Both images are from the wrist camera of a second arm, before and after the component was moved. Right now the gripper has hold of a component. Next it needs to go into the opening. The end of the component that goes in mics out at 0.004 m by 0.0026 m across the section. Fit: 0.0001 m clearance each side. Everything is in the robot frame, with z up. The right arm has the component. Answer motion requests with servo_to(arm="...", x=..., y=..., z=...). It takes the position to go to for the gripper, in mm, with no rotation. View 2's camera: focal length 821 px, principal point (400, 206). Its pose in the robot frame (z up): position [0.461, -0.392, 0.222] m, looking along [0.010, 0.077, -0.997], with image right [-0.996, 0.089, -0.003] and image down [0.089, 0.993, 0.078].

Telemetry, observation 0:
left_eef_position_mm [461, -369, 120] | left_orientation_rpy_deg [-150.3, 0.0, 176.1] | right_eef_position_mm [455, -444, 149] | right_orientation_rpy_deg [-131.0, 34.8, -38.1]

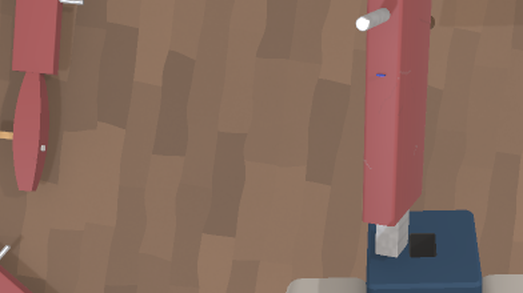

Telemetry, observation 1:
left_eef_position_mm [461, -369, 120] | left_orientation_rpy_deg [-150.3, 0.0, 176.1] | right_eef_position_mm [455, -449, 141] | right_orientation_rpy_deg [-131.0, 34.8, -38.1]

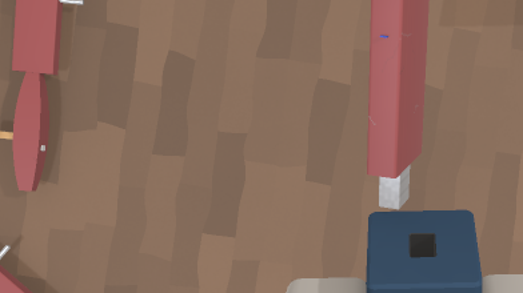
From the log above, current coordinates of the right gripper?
[455, -449, 141]
